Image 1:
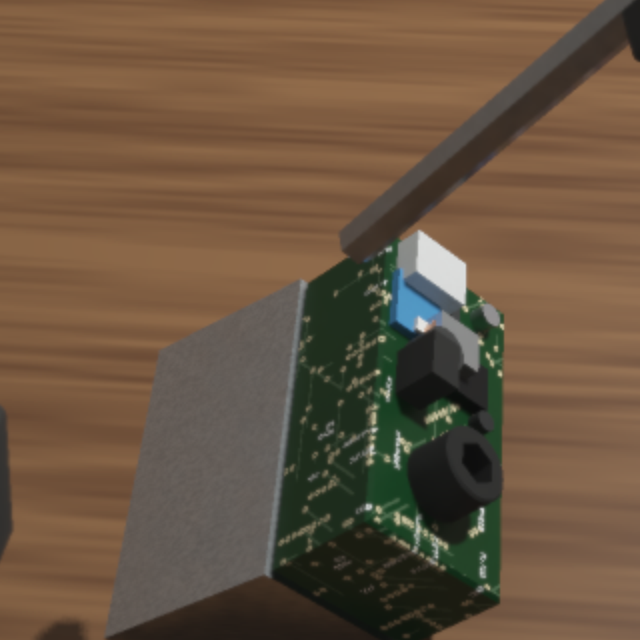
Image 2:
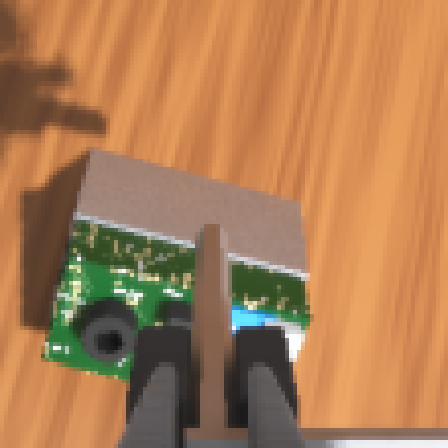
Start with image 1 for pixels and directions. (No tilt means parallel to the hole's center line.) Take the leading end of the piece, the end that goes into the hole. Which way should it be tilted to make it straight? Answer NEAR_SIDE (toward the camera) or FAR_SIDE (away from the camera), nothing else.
NEAR_SIDE
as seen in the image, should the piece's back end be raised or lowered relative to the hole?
it should be lowered.
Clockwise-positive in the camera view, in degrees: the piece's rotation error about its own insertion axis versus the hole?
-17°
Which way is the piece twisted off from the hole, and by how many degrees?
Counterclockwise, 17°
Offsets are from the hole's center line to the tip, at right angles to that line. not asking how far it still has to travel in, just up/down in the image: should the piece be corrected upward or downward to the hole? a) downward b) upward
a
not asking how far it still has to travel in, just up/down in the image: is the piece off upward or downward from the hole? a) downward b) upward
b
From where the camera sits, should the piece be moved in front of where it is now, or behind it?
behind
